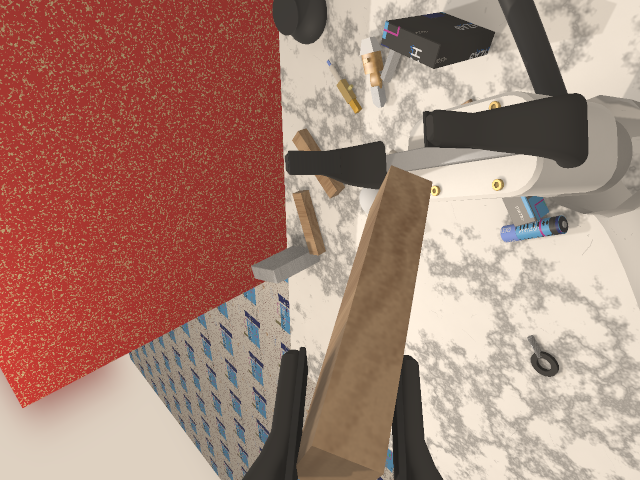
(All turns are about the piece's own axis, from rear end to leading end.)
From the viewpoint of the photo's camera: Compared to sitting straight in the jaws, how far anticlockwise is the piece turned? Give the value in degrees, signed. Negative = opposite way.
-17
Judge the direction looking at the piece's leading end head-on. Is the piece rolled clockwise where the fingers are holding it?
No
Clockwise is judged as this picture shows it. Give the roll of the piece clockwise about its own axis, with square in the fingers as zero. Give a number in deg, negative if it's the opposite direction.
17
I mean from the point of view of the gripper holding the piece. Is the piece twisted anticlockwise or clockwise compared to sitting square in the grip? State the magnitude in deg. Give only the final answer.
17 deg clockwise
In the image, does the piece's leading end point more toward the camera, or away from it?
Away
